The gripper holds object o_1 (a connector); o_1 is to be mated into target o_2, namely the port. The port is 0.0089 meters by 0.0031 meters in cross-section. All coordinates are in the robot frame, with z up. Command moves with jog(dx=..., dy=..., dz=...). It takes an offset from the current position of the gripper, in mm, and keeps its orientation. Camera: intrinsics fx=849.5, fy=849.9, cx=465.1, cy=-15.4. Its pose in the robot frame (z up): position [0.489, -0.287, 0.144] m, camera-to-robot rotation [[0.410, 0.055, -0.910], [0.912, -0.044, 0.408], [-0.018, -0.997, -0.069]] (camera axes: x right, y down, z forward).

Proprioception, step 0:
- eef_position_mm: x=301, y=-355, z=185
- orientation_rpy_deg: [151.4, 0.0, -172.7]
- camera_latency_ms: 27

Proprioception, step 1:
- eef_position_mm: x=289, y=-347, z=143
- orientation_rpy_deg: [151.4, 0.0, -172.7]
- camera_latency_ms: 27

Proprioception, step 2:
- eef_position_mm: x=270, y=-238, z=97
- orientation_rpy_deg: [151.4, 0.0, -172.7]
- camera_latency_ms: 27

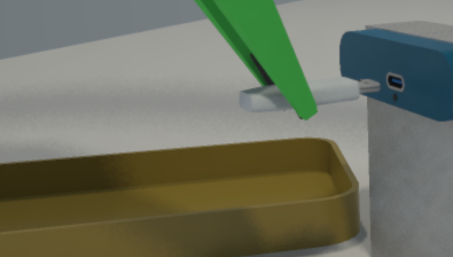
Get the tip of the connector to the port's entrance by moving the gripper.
jog(dx=-1, dy=7, dz=0)
